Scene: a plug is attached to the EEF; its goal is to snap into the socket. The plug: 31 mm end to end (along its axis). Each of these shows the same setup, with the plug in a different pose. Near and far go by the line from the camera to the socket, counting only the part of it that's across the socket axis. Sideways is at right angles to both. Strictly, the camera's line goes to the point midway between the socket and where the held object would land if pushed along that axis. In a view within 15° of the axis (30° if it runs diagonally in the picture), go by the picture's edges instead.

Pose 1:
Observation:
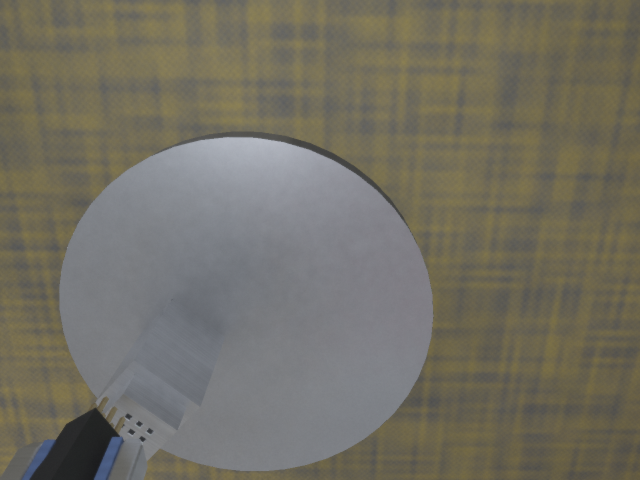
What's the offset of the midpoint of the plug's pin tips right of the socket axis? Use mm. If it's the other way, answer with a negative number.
-5.8

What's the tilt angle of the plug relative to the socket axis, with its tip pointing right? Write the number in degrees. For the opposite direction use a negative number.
-1

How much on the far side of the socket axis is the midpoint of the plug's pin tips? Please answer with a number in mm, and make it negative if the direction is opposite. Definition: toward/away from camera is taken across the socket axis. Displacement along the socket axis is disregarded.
-3.2
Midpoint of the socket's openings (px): (135, 428)
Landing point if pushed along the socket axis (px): (113, 403)
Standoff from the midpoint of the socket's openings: 2.3 mm

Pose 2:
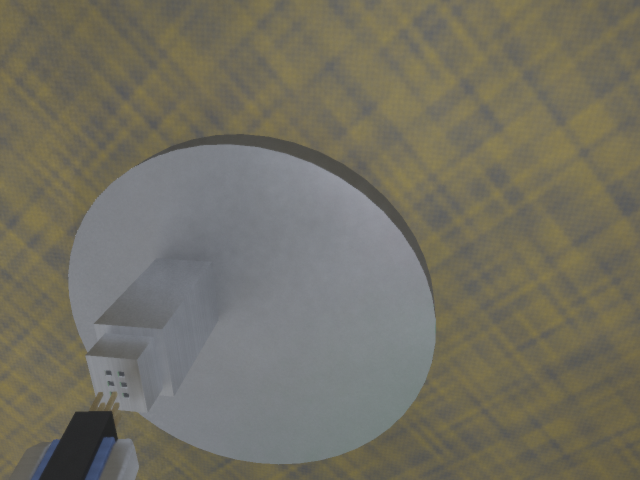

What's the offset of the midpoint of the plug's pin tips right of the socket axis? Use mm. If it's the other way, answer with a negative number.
+1.1

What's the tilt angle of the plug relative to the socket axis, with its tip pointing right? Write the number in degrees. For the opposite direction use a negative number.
-8

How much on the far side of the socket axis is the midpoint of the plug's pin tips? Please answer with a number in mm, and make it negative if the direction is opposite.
+1.6
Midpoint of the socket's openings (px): (117, 384)
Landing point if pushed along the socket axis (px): (118, 392)
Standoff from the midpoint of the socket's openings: 3.0 mm

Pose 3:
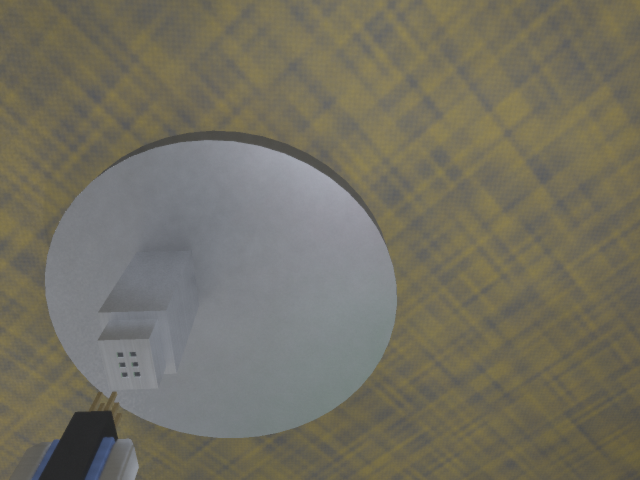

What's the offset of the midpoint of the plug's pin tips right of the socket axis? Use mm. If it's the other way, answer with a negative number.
0.0

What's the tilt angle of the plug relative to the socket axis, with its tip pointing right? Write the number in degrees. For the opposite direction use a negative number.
0

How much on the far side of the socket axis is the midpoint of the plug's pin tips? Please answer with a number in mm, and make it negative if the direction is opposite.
0.0
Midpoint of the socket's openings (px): (128, 365)
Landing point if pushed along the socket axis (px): (128, 365)
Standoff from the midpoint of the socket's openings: 11.2 mm

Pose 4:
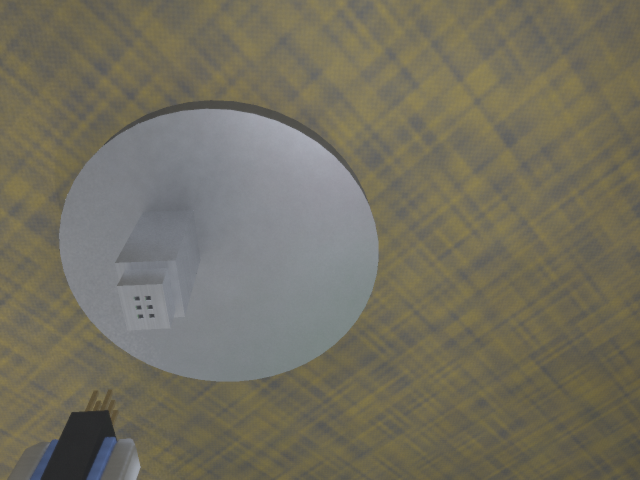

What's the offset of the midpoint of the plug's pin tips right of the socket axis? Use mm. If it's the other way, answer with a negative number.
-0.1

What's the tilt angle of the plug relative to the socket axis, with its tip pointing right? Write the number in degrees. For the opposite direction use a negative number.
0

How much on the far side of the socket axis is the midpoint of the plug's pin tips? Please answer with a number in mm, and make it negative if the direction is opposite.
+0.1
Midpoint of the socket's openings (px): (144, 307)
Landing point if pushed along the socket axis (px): (143, 307)
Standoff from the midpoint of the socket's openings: 29.4 mm

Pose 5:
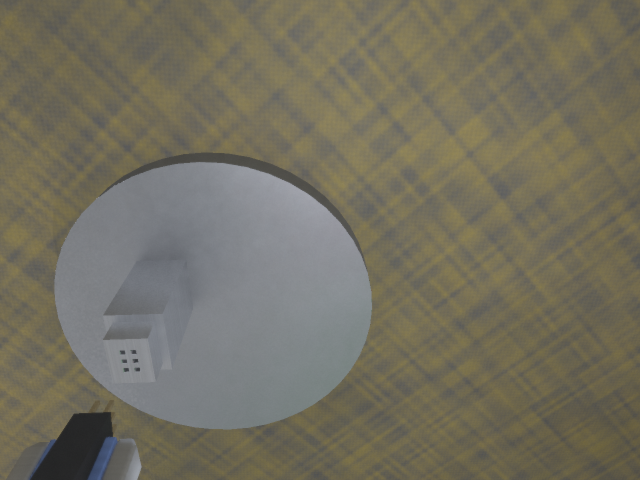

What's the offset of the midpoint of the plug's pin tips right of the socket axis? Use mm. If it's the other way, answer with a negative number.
+0.2

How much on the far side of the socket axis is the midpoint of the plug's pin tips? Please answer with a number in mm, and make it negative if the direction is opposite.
-8.2
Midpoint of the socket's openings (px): (129, 361)
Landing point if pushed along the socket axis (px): (142, 335)
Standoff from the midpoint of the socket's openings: 24.5 mm
